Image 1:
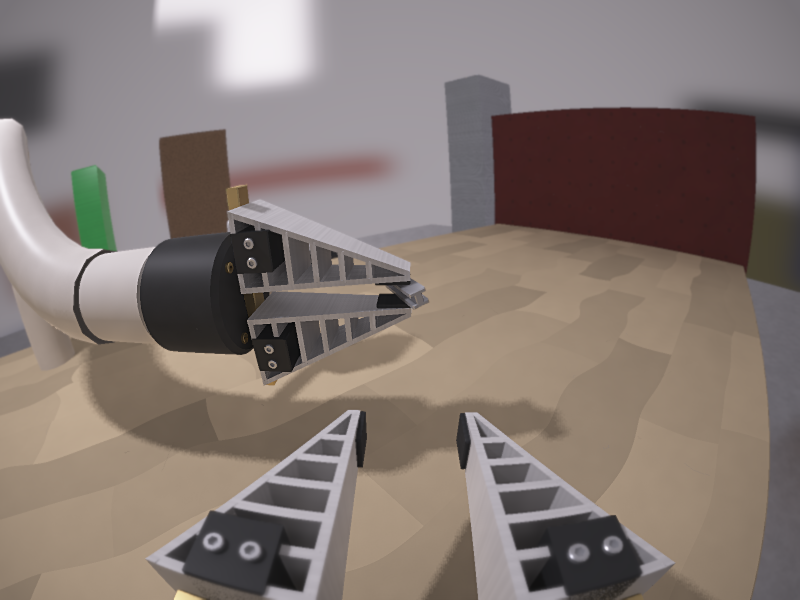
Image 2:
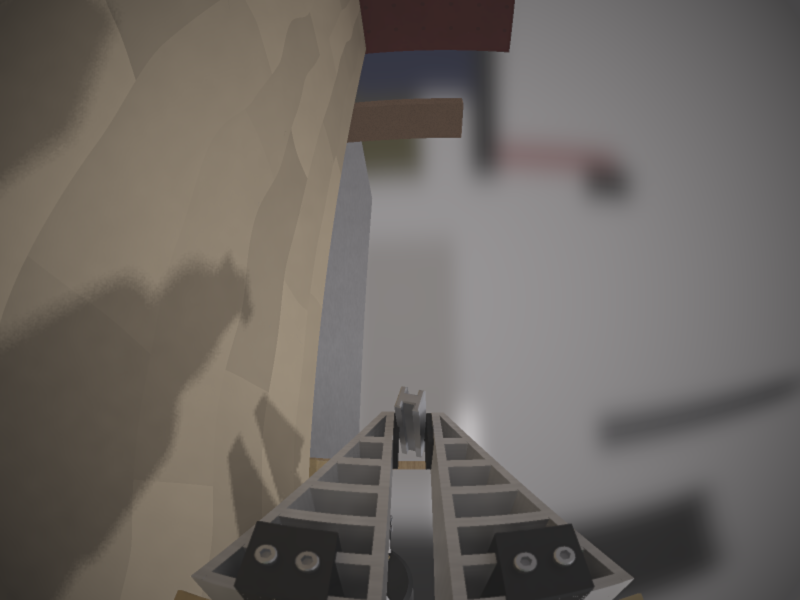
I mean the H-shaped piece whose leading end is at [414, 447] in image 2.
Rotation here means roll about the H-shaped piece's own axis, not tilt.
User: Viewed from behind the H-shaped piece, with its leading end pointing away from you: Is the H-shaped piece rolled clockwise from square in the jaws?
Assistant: yes
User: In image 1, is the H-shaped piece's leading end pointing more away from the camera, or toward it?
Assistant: toward
